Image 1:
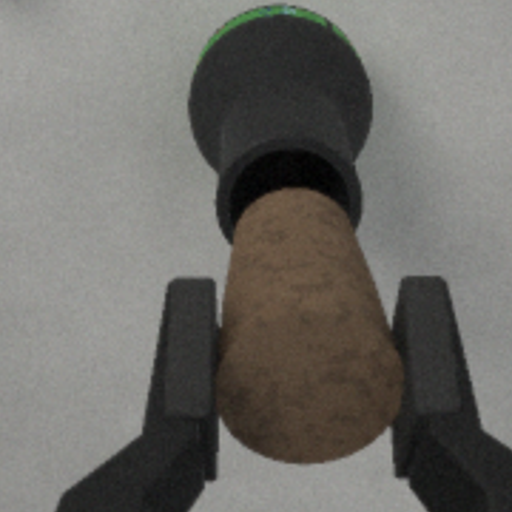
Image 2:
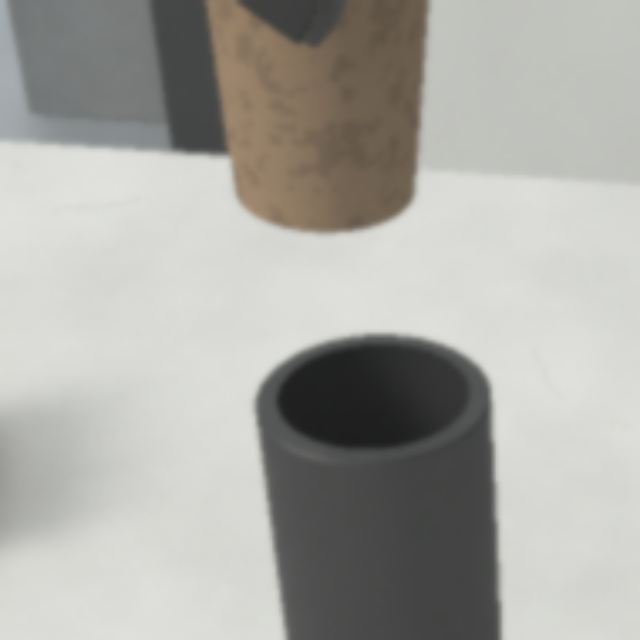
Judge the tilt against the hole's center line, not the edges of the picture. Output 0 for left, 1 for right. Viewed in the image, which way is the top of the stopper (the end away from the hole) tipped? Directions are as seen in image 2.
1

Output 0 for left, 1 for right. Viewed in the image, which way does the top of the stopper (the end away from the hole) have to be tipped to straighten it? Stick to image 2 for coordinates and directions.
0

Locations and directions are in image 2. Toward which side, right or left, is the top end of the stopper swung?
right

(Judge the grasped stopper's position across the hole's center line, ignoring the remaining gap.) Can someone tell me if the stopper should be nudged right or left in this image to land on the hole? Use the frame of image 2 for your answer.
It should be nudged right.

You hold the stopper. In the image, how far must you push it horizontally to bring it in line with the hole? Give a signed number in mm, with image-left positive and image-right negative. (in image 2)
-3 mm

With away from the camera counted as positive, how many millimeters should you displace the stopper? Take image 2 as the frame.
-1 mm

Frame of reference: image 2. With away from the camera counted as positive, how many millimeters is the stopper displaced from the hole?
1 mm

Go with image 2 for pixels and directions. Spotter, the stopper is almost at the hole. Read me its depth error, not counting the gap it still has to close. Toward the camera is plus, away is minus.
-1 mm
